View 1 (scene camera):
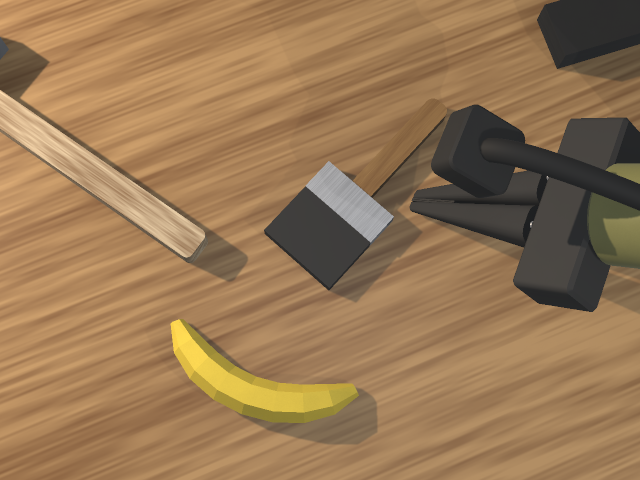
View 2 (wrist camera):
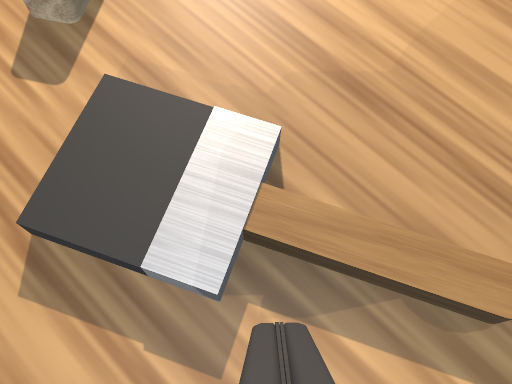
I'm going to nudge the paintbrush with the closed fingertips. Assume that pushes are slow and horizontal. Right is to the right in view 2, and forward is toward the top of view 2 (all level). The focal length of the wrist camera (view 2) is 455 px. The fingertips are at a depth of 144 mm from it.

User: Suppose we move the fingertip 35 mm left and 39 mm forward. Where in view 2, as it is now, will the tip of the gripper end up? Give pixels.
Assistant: (177, 211)

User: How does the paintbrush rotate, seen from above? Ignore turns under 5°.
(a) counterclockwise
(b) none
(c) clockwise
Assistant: c

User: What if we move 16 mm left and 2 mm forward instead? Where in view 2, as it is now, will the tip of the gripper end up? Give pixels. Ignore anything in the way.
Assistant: (228, 321)

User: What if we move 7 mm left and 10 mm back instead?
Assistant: (256, 362)
